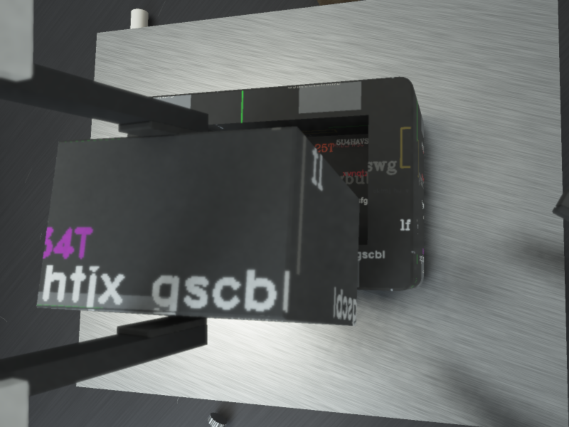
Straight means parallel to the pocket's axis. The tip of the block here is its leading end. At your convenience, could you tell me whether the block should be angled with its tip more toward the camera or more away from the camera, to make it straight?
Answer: Away
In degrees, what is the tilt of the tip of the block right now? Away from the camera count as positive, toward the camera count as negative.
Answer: -2°
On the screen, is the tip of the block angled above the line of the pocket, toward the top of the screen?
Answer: No
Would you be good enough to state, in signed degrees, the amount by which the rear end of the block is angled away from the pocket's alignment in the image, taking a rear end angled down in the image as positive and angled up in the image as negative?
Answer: -5°
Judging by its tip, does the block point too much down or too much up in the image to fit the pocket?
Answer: down
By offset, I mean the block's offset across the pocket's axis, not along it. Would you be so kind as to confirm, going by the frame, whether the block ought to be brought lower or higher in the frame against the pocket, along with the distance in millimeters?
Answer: Higher, 24.7 mm
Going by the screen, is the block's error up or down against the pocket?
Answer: The error is down on the screen.
